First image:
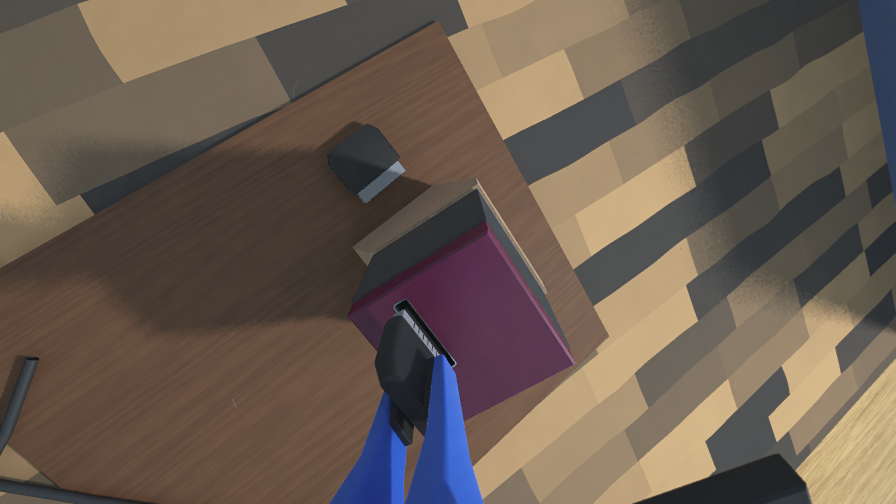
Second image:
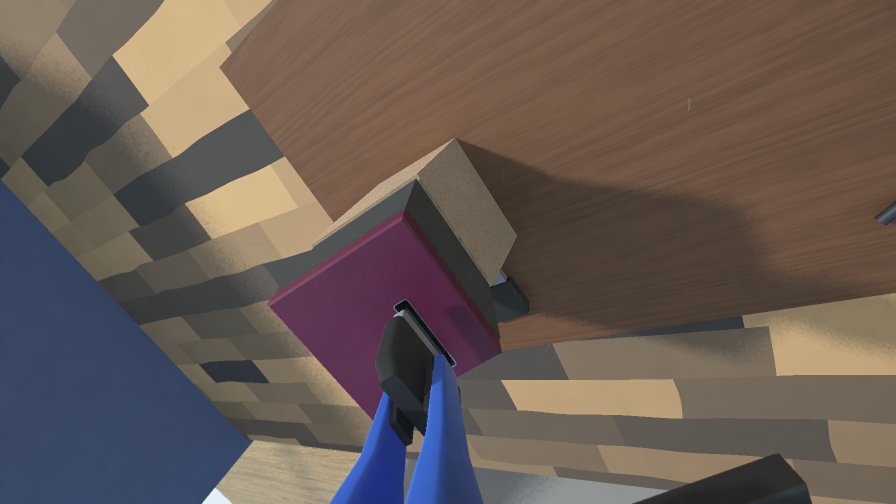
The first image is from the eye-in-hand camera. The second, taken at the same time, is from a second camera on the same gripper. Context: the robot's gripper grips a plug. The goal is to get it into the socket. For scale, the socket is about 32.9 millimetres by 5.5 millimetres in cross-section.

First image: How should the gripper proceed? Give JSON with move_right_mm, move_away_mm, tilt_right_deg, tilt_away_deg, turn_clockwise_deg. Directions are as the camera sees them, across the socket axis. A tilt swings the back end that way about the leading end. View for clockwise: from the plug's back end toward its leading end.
{"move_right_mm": 0.0, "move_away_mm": 0.0, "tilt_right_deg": 0, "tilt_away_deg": 0, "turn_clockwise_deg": 0}
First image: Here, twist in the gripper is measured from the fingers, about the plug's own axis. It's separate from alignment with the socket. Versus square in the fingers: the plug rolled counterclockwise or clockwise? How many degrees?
counterclockwise, 6 degrees
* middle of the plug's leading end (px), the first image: (424, 345)
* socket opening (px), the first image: (425, 336)
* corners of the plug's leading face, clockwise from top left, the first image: (393, 315), (404, 308), (454, 373), (444, 379)
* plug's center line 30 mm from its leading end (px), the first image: (419, 402)
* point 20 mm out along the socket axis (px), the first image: (422, 369)
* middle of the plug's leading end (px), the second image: (425, 345)
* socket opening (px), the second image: (425, 336)
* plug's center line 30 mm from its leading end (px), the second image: (419, 403)
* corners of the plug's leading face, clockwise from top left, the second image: (393, 315), (404, 308), (455, 373), (444, 379)
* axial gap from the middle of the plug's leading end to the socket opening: 6.0 mm
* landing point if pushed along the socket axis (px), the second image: (425, 336)
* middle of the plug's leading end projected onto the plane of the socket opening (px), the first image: (425, 336)
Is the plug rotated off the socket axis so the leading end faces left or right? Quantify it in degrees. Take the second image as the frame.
0 degrees
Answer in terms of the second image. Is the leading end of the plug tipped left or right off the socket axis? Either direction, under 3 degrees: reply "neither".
neither
